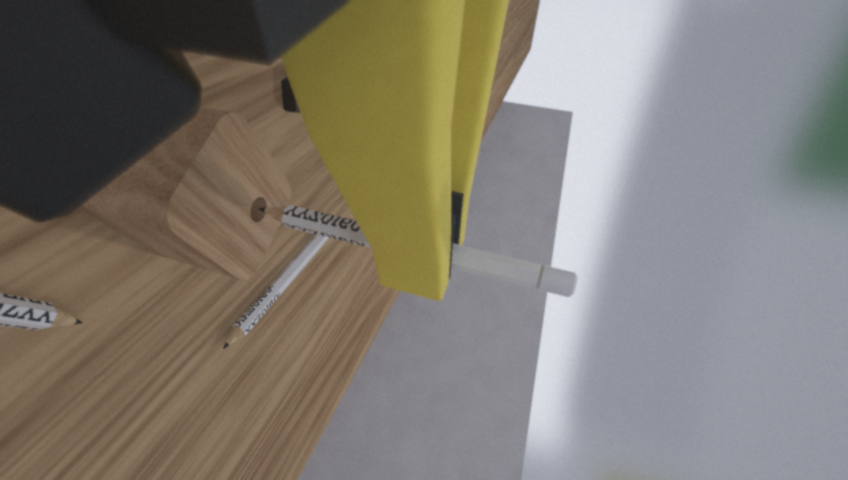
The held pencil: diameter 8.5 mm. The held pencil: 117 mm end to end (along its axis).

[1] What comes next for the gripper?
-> It's lined up and straight, so slide it straight in.
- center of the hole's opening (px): (258, 209)
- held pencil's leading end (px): (259, 209)
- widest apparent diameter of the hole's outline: 26 px
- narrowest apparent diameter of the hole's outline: 16 px
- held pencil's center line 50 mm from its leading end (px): (381, 238)
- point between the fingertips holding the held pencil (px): (423, 260)
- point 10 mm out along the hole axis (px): (281, 215)
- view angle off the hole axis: 55°
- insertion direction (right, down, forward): [-0.95, -0.23, 0.22]
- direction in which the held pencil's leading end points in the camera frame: [-0.95, -0.23, 0.22]
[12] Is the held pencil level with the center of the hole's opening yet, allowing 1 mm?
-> yes
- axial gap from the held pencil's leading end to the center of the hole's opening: 0 mm
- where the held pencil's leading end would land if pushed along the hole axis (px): (259, 208)
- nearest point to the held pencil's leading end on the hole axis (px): (259, 209)
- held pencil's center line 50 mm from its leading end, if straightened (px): (381, 238)
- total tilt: 0°
